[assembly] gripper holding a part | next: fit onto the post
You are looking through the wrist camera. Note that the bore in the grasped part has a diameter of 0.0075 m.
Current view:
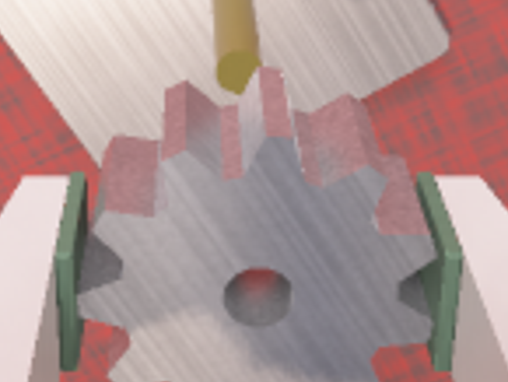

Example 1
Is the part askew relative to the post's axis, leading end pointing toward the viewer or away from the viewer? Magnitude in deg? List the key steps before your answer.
If it were straight, the part would be seen about 31° from end-on
It's seen about 31° from end-on
Its back end leans 31 - 31 = 0°
=> 0 degrees
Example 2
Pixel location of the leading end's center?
(251, 213)
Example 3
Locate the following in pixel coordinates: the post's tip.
(239, 72)
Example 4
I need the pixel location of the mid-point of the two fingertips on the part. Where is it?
(250, 226)
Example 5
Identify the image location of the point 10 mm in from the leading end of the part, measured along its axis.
(255, 261)
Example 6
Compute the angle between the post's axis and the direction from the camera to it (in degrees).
24
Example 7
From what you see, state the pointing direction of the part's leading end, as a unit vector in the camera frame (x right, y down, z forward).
[0.00, -0.40, 0.92]
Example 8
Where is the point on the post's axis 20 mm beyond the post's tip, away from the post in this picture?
(244, 133)
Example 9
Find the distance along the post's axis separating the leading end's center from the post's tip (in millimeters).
40.7
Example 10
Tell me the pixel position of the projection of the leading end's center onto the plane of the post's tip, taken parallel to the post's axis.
(239, 72)
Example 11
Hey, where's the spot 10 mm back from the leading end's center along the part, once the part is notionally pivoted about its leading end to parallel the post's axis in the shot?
(255, 261)
